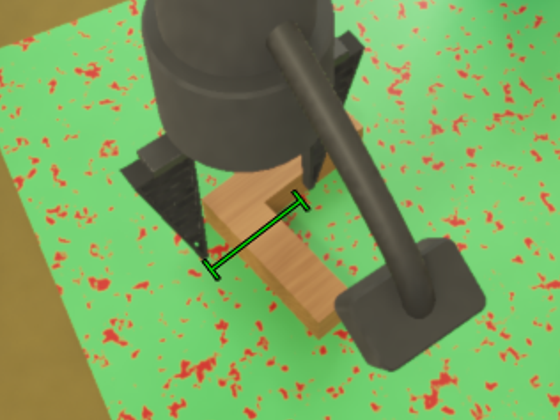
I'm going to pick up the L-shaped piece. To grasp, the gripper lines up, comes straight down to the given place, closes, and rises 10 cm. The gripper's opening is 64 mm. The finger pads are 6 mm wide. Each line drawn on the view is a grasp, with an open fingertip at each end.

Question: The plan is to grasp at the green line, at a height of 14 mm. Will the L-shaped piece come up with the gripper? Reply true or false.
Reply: true
